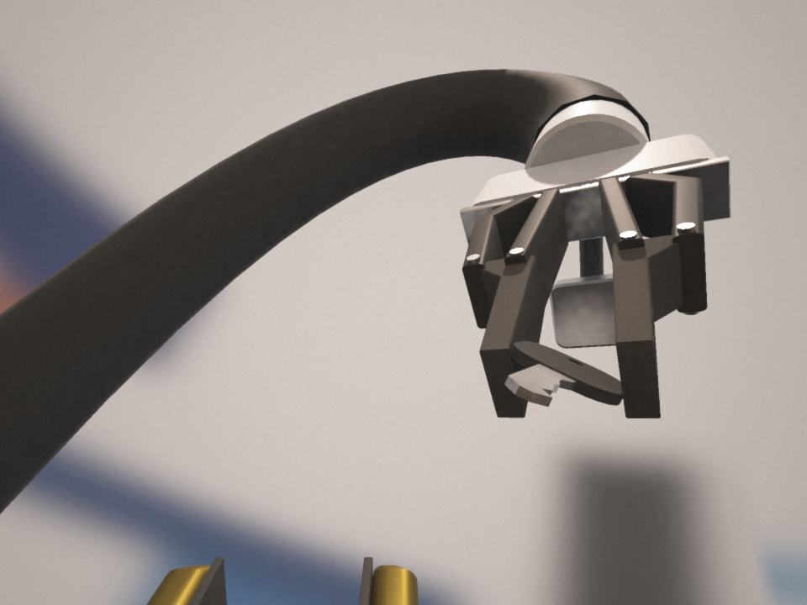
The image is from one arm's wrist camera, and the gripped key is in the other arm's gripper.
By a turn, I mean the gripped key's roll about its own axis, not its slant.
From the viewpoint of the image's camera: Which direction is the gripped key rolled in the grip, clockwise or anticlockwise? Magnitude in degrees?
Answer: Clockwise, 28.5 deg
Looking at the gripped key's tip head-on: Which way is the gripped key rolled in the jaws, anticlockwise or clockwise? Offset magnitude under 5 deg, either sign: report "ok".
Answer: Clockwise
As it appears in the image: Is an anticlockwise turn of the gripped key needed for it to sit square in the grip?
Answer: Yes
